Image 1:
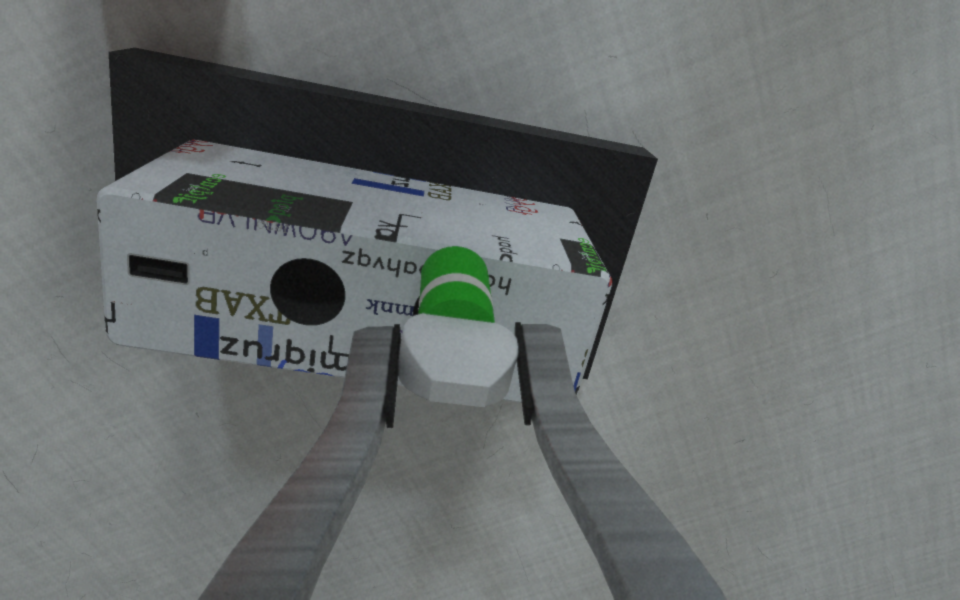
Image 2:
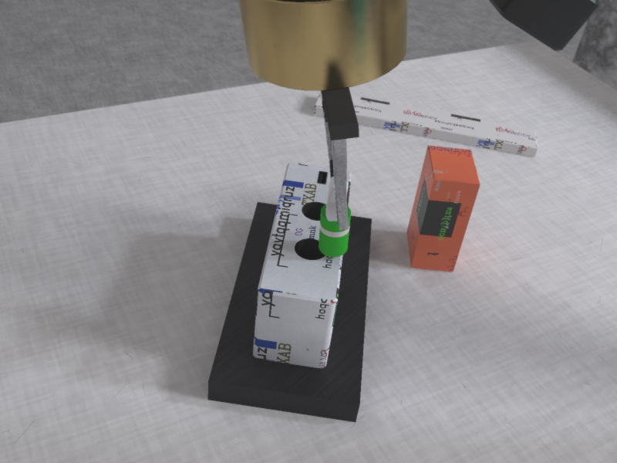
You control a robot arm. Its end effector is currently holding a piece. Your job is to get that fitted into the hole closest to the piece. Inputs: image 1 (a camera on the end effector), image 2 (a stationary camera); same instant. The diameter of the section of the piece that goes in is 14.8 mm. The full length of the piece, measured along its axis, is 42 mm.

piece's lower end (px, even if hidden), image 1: (454, 275)
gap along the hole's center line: 2.4 mm

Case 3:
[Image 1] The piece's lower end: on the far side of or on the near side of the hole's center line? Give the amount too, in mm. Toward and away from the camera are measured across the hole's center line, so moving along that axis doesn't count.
11.2 mm to the near side
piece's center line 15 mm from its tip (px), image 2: (334, 225)
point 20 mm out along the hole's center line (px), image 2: (314, 218)
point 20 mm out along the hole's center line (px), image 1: (448, 359)
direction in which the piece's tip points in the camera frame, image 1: [-0.05, -0.49, 0.87]
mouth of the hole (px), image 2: (310, 249)

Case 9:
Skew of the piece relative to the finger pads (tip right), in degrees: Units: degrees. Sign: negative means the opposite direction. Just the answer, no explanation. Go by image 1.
-1

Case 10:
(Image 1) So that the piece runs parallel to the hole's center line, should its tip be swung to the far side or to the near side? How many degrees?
4° to the far side

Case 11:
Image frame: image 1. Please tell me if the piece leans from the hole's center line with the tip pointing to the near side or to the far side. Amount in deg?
4° to the near side
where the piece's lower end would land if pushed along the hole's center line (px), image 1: (454, 270)
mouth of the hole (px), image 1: (449, 314)
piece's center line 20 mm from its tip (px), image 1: (456, 322)
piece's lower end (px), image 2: (333, 247)
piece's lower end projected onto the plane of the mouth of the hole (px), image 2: (332, 251)
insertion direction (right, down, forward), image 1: [-0.04, -0.44, 0.90]

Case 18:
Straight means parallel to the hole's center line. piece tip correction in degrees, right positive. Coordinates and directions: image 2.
-3
